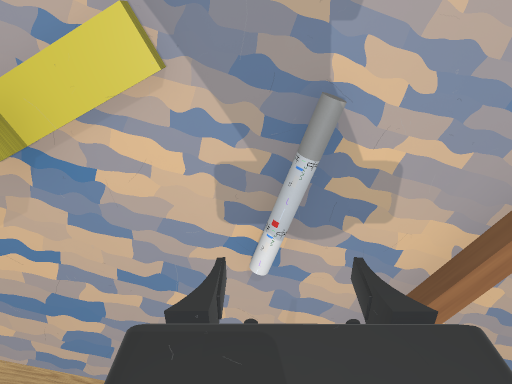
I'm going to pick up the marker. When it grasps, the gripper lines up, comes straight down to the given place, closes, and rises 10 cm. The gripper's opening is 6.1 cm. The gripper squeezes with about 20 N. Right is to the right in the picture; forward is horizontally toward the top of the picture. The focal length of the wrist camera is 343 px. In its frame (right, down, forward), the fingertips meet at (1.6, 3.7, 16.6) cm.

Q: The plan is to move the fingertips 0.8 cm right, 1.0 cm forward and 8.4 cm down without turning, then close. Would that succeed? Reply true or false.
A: true

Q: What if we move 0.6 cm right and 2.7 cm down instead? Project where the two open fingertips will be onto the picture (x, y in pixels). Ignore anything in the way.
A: (241, 235) and (351, 235)

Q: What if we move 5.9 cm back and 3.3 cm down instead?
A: (234, 307) and (328, 307)

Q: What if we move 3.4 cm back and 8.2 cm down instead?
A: (237, 232) and (319, 232)

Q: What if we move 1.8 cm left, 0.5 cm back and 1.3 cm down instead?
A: (195, 259) and (311, 259)

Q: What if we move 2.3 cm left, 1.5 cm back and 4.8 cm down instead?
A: (196, 237) and (293, 237)

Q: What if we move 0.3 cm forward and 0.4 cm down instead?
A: (226, 257) and (350, 257)
